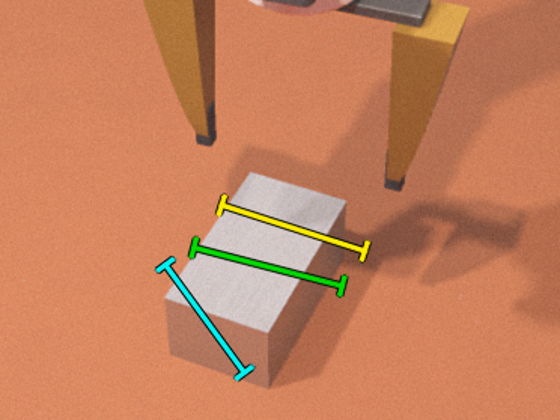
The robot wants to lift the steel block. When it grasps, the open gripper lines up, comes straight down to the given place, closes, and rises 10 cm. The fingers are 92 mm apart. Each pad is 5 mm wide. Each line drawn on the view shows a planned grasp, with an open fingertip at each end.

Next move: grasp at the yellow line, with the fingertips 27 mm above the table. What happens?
It swings in the fingers, since they grip too far from its center of mass.
